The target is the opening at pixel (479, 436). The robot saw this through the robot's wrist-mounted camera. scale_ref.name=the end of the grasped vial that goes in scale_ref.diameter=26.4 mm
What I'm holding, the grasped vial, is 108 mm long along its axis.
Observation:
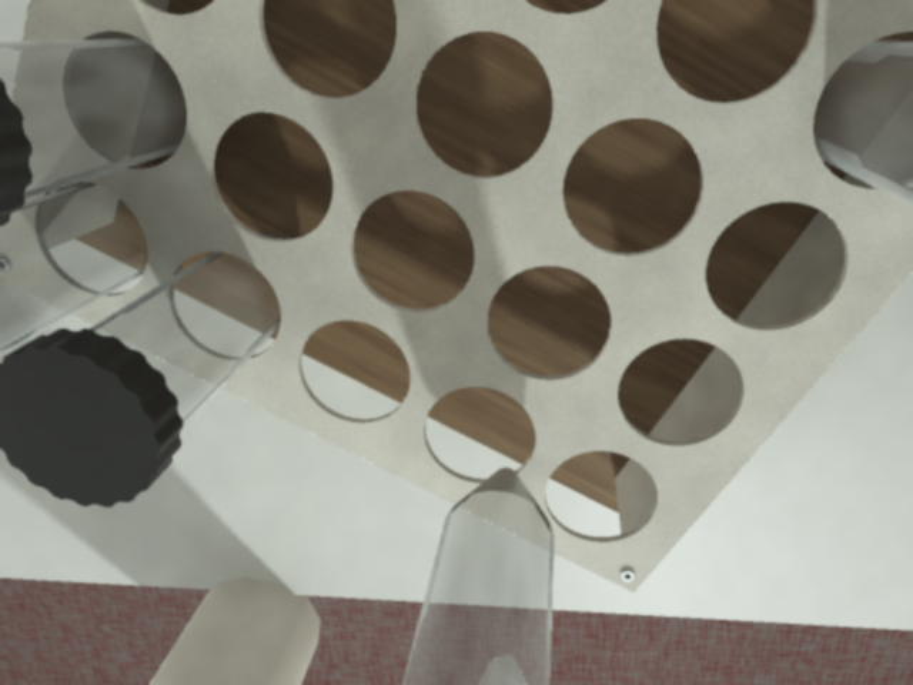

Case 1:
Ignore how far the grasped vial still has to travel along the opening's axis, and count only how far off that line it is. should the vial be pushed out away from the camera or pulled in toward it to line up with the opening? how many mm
pulled in toward the camera, 10.0 mm
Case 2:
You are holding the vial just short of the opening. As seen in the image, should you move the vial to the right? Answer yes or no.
No
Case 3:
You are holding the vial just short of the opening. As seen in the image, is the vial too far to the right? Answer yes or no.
Yes
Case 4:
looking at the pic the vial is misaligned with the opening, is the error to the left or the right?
to the right
